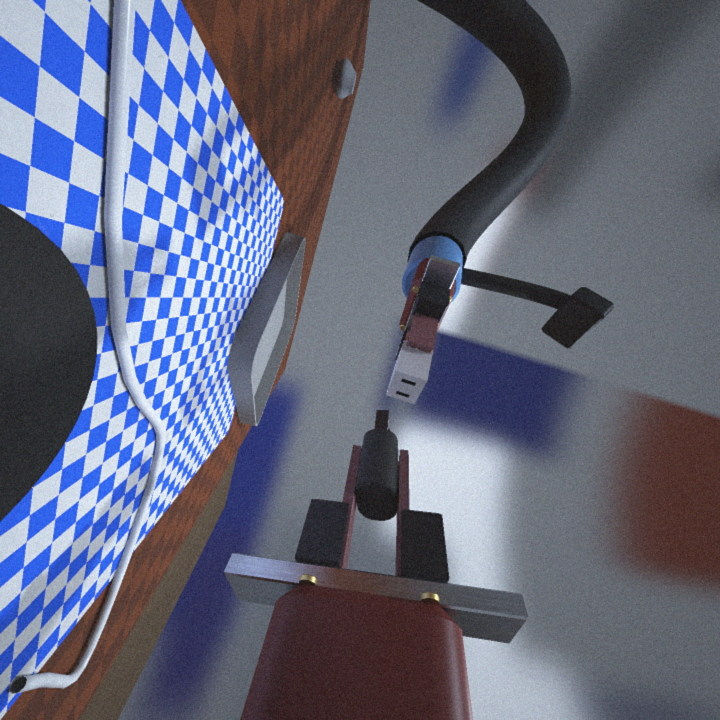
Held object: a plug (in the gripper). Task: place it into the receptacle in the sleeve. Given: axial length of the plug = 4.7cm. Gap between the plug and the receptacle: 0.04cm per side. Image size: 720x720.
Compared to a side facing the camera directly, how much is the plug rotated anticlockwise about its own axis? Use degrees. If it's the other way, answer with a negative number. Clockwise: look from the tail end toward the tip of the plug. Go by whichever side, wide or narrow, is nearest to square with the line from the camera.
7
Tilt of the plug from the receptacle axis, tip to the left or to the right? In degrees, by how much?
8° left
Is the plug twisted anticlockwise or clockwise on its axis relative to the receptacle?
anticlockwise
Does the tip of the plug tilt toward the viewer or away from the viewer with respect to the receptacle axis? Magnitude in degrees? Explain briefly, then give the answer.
If it were straight, the plug would be seen about 62° from end-on
It's seen about 43° from end-on
Its tail end leans 62 - 43 = 19° toward the viewer, so its tip points away from the viewer
Answer: 19° away
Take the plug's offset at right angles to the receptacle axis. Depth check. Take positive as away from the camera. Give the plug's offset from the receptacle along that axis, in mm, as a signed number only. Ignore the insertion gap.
+3.3
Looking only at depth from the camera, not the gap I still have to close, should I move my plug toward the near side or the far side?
Toward the near side.
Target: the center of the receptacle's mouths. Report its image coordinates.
(405, 388)
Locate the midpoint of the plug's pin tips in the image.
(383, 420)
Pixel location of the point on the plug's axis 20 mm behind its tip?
(380, 449)
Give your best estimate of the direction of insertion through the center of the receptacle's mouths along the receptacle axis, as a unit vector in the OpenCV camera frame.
[0.29, -0.73, 0.61]
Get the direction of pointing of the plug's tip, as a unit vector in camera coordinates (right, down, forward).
[0.13, -0.52, 0.84]
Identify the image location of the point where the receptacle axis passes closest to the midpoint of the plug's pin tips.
(397, 420)
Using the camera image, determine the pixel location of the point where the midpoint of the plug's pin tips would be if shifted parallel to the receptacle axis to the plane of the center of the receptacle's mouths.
(392, 388)
